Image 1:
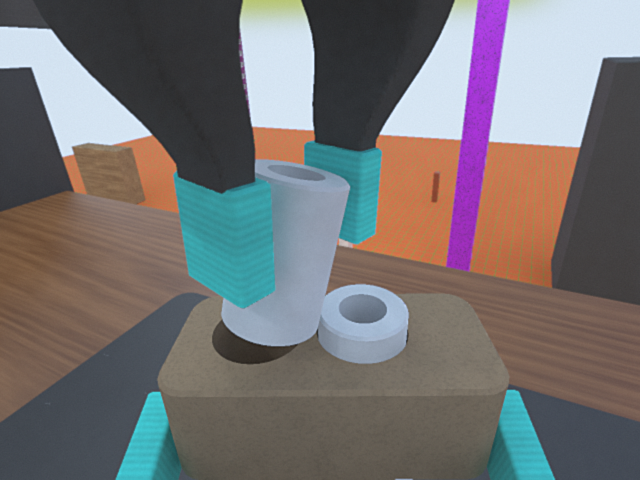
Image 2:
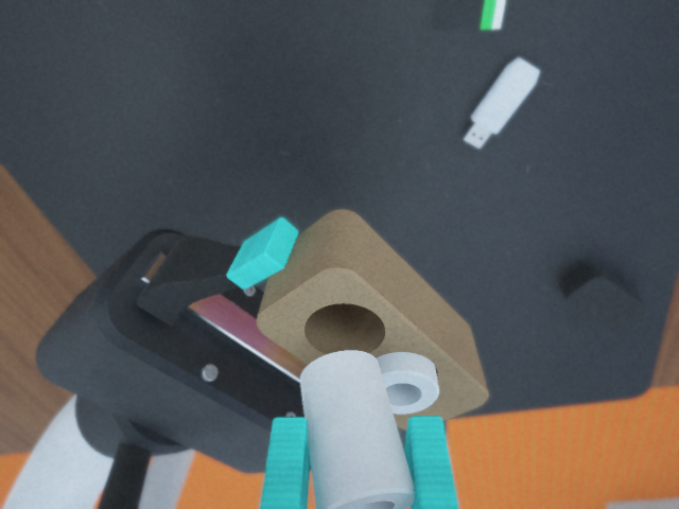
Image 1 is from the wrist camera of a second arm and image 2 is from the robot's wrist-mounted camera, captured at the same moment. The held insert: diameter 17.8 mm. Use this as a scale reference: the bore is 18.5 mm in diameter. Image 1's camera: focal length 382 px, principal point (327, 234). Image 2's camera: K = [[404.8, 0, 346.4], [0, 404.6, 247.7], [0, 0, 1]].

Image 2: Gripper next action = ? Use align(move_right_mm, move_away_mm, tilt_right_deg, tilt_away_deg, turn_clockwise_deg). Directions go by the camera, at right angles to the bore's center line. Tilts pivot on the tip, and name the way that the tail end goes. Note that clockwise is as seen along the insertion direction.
align(0.6, -5.7, -13, -5, 0)
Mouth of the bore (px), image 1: (258, 330)
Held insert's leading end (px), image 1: (271, 315)
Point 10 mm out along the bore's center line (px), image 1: (254, 289)
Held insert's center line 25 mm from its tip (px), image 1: (294, 184)
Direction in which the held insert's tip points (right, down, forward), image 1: [-0.20, 0.92, 0.33]
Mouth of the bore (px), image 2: (344, 332)
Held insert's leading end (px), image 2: (340, 373)
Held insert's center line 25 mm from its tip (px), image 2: (365, 498)
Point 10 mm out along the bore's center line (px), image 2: (343, 369)
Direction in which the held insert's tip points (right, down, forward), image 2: [-0.19, -0.66, 0.72]
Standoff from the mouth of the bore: 7.1 mm
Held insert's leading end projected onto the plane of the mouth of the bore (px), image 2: (341, 348)
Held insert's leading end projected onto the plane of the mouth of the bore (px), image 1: (274, 345)
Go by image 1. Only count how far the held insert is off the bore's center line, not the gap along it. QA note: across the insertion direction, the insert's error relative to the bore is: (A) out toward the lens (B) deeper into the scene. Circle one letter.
A
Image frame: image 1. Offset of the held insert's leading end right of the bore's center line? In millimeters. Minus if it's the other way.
2.6
